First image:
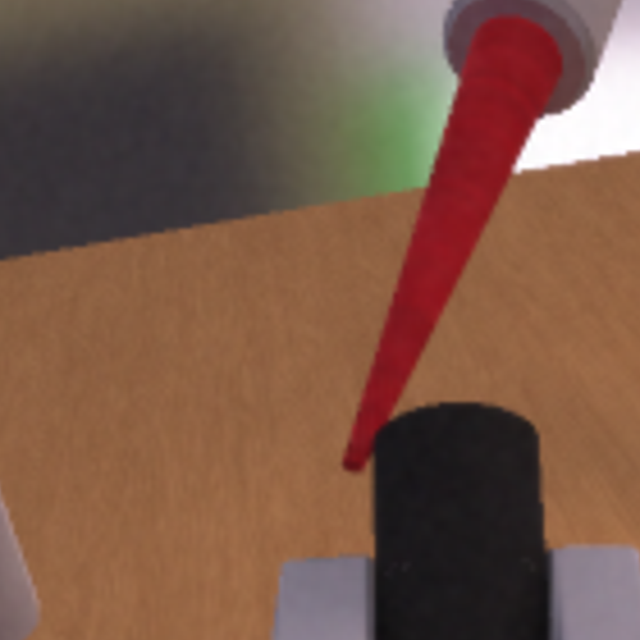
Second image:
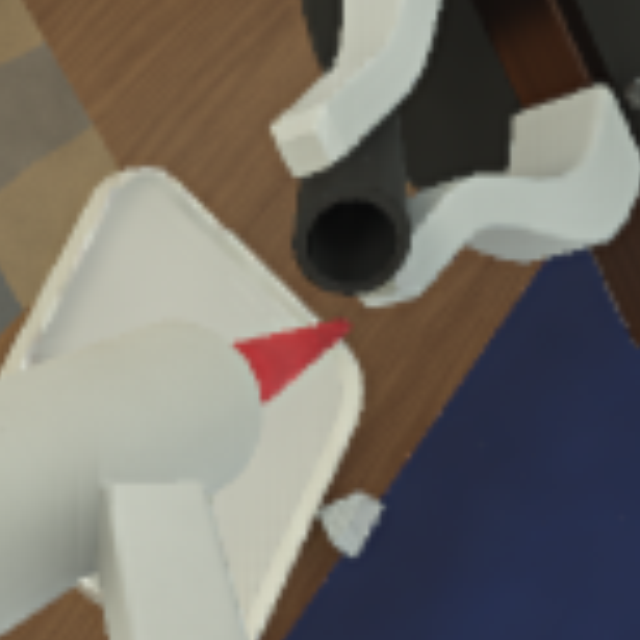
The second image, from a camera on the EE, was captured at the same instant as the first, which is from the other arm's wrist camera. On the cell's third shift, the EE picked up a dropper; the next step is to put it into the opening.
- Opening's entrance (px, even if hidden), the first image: (455, 439)
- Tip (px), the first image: (352, 466)
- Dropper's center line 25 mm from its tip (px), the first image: (437, 254)
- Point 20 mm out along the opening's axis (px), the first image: (447, 231)
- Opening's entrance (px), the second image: (351, 242)
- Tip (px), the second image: (343, 326)
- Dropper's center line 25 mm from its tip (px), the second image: (276, 359)
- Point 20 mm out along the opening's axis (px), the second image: (351, 301)
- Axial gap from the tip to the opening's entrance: 0.5 mm
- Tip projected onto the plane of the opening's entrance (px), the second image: (343, 325)
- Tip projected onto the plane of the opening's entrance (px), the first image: (352, 471)
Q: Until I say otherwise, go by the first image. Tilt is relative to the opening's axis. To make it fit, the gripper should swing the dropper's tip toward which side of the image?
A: Right
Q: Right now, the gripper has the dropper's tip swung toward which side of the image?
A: Left
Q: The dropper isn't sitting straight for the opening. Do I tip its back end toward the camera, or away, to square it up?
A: Toward
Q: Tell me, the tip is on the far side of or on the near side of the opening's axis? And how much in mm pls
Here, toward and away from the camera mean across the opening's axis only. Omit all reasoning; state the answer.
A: Far side, 5.9 mm
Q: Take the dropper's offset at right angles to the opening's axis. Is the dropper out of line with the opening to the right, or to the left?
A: left
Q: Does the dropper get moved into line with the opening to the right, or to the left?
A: right
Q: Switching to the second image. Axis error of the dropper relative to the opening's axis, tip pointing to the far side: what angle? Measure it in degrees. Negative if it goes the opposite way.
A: +13
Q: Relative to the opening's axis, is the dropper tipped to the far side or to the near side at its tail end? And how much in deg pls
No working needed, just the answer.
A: Near side, 13 deg
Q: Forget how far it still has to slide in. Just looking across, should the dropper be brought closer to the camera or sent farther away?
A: closer
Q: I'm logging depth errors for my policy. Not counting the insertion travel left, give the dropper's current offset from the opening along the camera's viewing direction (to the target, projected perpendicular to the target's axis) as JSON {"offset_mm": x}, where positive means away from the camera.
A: {"offset_mm": 10.5}
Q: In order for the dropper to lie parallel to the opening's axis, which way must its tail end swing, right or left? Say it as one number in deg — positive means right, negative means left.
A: +16
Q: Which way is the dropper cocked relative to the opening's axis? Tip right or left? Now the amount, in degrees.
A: Right, 16 deg
